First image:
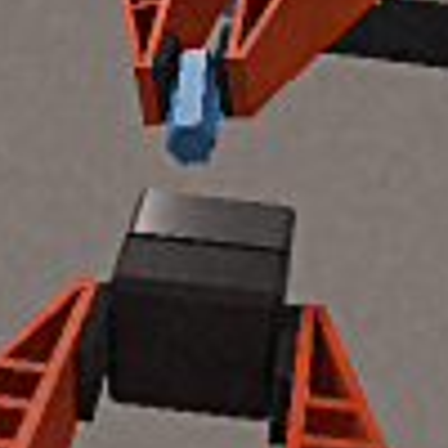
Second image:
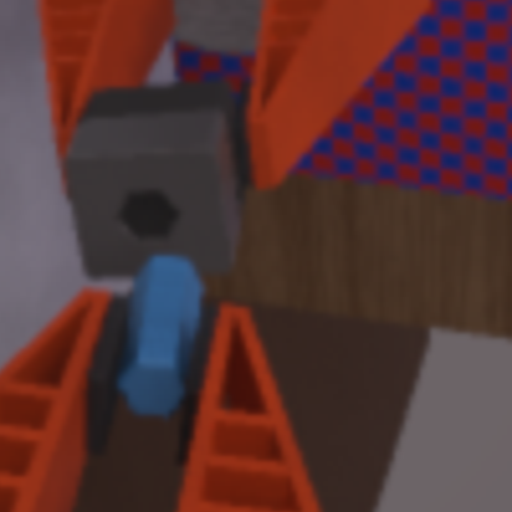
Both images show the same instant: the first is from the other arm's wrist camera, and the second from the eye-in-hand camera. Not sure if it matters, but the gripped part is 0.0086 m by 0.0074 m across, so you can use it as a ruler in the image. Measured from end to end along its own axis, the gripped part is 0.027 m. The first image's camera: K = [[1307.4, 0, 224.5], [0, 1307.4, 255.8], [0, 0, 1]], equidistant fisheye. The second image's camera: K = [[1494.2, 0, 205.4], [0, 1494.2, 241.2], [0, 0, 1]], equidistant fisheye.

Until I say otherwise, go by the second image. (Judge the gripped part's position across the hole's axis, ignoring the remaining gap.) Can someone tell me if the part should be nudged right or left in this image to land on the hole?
It should be nudged left.
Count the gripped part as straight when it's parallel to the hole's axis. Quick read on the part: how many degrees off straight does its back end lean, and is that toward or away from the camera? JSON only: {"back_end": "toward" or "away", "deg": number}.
{"back_end": "toward", "deg": 6}
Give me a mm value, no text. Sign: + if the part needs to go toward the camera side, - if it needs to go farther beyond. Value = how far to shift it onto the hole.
-7.0
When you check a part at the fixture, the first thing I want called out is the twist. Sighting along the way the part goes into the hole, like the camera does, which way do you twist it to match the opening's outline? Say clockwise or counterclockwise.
counterclockwise
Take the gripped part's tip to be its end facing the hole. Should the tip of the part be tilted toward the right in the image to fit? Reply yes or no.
yes
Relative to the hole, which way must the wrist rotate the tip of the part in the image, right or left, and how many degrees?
Right, 3 degrees
